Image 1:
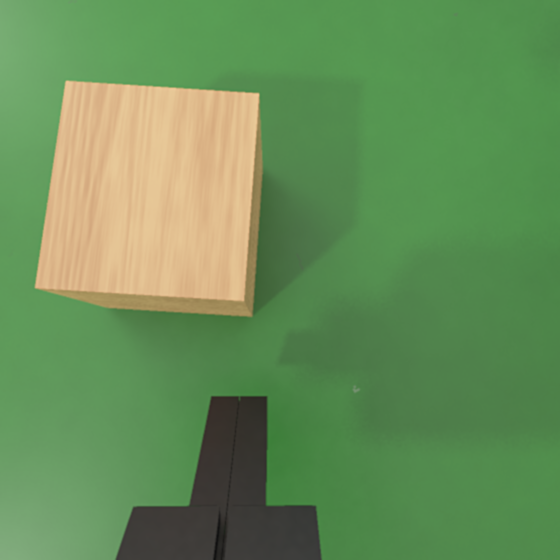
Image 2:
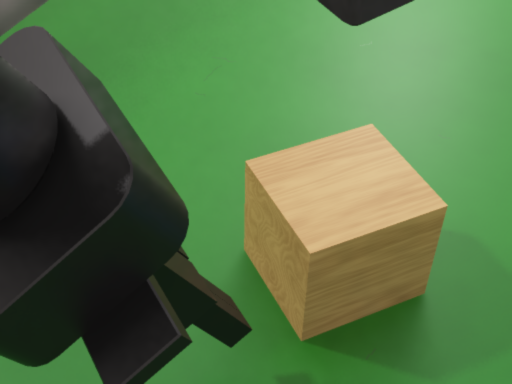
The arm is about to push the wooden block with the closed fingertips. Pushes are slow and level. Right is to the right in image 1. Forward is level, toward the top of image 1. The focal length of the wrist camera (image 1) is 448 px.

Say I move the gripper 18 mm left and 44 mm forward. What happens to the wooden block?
It slides along with almost no turn.

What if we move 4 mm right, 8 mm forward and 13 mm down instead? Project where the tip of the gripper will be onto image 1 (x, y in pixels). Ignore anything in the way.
(255, 378)

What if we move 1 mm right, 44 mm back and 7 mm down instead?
(242, 547)

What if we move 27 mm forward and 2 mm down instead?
(241, 323)

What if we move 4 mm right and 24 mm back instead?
(251, 487)

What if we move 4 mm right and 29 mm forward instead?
(253, 316)

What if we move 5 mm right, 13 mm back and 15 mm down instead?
(257, 442)

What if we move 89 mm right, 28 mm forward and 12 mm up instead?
(531, 317)
